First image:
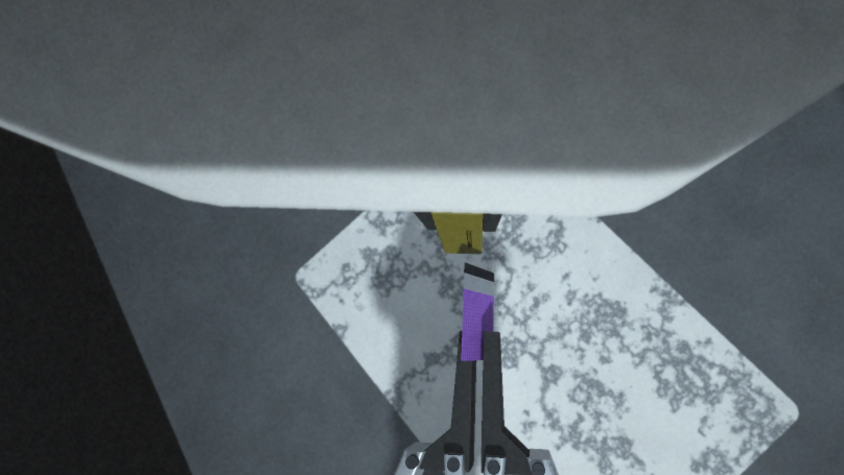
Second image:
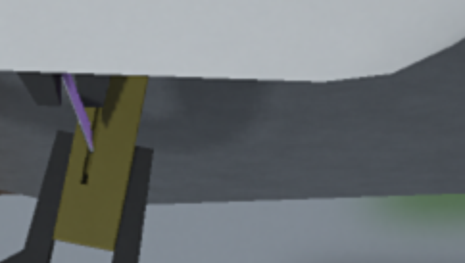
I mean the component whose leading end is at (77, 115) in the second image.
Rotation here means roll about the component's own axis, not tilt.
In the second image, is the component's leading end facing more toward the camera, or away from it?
Away
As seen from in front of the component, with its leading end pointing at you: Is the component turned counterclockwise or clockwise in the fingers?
Clockwise
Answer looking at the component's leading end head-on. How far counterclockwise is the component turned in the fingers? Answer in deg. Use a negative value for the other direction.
-23
